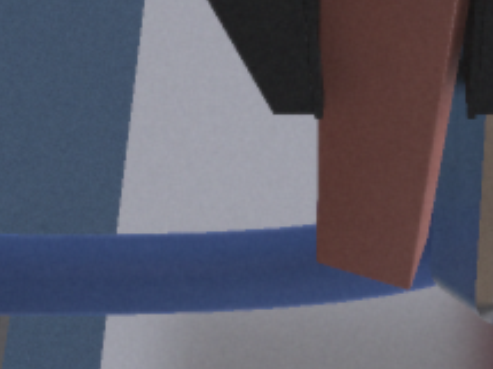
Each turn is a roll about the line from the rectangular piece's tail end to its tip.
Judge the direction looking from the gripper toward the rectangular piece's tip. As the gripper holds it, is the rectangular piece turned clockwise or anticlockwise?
clockwise

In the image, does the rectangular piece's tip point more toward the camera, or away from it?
away
